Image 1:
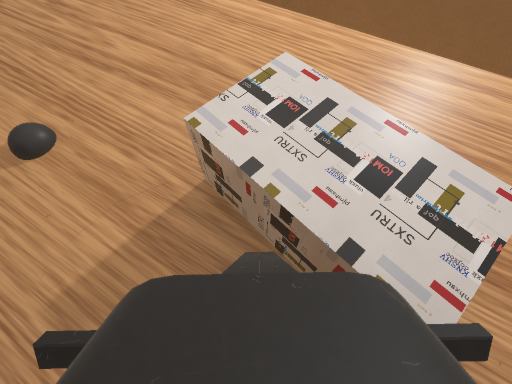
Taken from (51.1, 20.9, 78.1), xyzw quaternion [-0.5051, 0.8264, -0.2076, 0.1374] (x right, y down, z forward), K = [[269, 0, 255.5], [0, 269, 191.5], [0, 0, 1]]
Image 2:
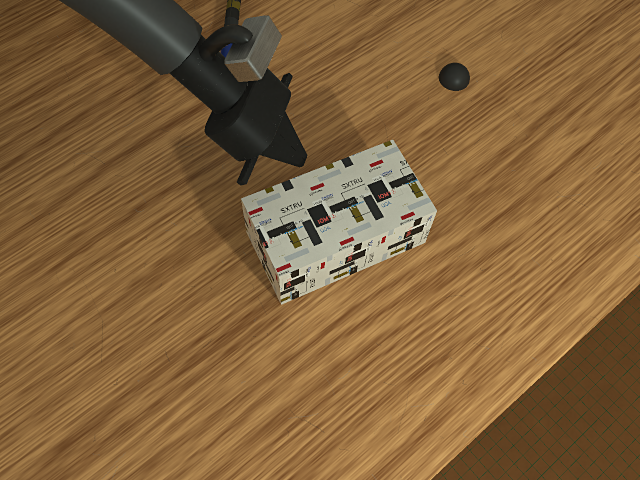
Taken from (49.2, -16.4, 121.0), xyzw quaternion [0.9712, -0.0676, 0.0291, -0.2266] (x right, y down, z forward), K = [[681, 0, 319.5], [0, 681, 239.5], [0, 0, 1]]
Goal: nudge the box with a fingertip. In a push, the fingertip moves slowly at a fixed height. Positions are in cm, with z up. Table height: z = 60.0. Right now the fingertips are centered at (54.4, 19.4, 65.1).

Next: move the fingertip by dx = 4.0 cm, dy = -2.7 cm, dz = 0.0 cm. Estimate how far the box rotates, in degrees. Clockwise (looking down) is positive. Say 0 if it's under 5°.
15

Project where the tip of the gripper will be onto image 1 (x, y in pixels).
(268, 173)

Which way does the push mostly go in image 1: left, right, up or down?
up

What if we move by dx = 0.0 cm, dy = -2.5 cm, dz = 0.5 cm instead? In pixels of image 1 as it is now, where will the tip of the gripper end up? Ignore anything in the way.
(305, 230)

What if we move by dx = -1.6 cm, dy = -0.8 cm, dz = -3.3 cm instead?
(284, 290)
